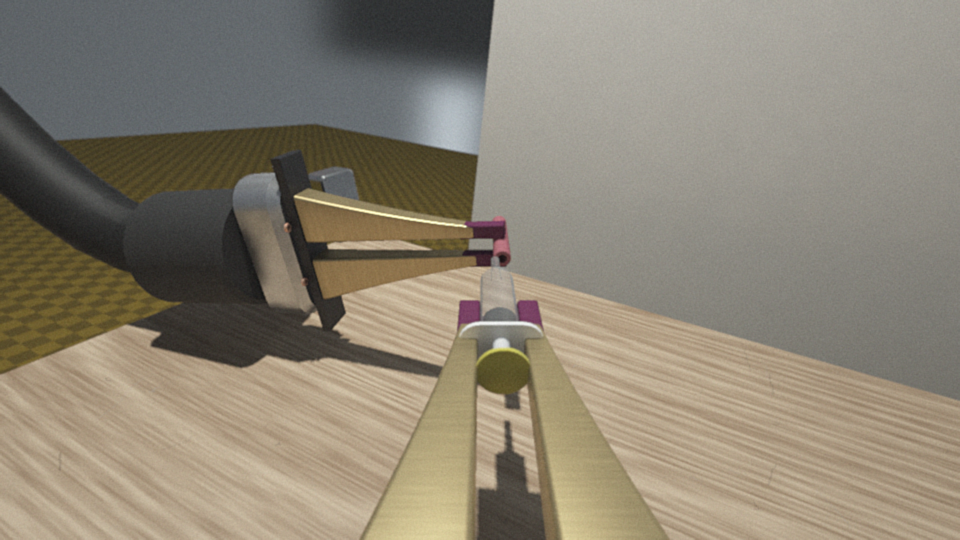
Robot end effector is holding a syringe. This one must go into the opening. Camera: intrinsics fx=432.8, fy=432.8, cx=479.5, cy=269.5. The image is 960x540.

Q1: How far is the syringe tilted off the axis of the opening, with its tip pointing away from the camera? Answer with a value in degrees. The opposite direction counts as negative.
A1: +1

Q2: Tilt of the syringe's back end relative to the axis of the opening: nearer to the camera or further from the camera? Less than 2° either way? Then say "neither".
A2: neither

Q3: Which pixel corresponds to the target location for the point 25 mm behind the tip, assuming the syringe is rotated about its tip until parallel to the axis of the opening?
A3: x=496, y=285

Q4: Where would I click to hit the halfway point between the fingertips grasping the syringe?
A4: x=498, y=307

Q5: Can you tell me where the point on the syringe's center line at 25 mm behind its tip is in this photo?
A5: x=496, y=283

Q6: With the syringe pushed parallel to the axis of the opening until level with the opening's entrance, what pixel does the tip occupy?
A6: x=494, y=251

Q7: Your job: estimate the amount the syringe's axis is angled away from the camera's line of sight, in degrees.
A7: 25°

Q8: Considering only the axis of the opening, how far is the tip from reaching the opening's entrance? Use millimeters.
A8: 9 mm

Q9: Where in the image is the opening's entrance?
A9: x=502, y=258

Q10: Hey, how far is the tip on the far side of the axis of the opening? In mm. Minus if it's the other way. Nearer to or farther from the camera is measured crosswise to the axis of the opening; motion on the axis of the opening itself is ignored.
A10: -4

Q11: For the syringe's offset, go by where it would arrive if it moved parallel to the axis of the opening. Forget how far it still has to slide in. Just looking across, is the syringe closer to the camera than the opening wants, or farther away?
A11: closer

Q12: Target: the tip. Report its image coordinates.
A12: x=494, y=259

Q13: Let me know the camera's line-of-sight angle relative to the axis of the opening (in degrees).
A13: 26°

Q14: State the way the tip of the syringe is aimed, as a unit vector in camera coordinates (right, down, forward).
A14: [0.00, -0.44, 0.90]
